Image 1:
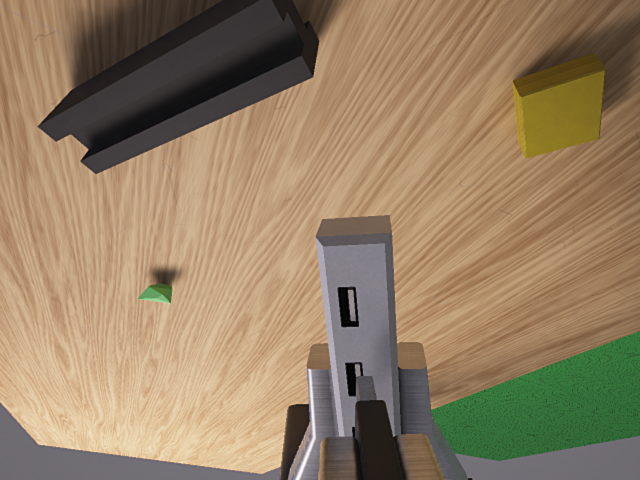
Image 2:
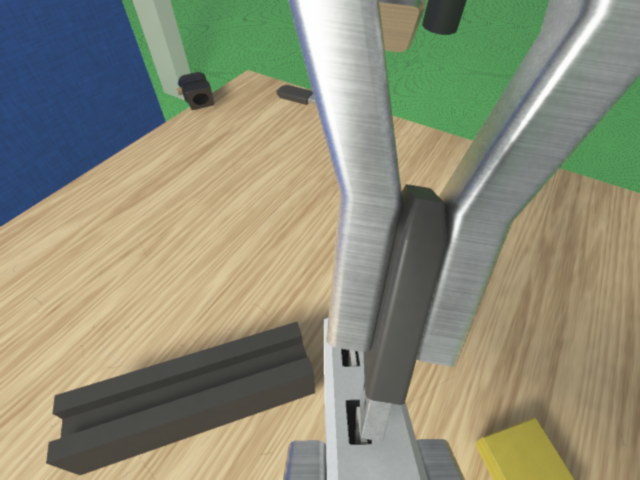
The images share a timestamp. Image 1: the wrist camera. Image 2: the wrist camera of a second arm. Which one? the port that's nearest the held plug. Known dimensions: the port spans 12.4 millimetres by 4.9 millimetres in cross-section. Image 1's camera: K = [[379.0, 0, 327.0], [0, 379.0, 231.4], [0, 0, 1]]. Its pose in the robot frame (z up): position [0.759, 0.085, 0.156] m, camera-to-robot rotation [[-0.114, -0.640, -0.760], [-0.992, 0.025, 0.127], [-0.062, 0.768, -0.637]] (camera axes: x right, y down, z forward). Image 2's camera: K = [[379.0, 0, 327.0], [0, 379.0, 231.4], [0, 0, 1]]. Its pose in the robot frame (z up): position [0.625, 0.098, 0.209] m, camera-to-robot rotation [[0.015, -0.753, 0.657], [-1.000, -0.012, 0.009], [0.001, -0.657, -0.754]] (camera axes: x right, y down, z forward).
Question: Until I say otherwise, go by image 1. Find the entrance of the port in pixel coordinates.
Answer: (355, 379)

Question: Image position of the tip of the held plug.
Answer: (363, 392)

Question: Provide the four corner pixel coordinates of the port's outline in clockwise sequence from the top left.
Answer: (344, 362), (362, 362), (365, 396), (348, 396)

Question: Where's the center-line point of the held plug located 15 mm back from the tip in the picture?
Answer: (371, 438)

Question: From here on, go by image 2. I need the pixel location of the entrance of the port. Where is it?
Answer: (357, 420)

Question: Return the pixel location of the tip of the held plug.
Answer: (370, 417)

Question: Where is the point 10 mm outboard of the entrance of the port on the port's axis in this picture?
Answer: (359, 384)

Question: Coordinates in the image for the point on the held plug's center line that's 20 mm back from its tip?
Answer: (389, 337)

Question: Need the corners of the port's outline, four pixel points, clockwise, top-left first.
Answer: (345, 399), (365, 399), (372, 444), (348, 444)

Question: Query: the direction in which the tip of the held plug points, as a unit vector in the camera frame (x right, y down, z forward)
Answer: [-0.15, 0.94, 0.32]

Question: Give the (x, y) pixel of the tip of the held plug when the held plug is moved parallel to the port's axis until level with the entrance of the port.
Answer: (369, 427)

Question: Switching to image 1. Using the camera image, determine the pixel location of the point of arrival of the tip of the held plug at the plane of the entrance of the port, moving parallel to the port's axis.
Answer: (364, 385)

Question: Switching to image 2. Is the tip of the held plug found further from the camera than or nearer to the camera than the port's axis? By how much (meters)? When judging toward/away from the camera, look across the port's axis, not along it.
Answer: 0.0016 m nearer

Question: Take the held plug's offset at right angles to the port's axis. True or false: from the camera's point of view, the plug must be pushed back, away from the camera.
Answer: True

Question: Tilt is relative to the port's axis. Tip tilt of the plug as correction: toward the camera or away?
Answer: As correction, the tip should be tilted 2° away from the camera.

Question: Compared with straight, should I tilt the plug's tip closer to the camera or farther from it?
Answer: Farther from the camera.

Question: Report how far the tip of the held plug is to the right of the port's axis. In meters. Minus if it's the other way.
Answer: 0.0027

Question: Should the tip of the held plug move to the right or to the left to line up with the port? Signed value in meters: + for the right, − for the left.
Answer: -0.0027

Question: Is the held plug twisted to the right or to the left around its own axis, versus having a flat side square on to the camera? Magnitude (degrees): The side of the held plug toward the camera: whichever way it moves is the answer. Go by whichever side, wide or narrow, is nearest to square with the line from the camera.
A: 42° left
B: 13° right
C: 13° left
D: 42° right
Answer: B

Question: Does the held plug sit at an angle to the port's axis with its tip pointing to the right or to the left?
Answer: Left

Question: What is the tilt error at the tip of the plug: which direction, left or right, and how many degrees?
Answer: Left, 8°

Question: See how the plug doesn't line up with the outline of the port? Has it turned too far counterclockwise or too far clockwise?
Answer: clockwise

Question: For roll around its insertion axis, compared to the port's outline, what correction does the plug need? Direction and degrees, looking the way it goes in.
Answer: Counterclockwise 5°

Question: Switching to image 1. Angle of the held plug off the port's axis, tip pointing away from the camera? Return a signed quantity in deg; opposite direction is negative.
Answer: 1
